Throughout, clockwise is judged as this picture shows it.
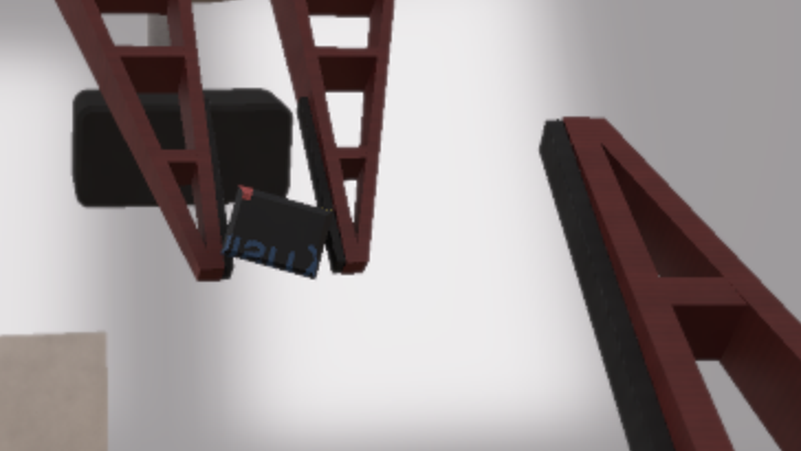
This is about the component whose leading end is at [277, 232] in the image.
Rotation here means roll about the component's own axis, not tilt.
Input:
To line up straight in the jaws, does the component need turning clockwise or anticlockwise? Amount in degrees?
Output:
anticlockwise, 18°
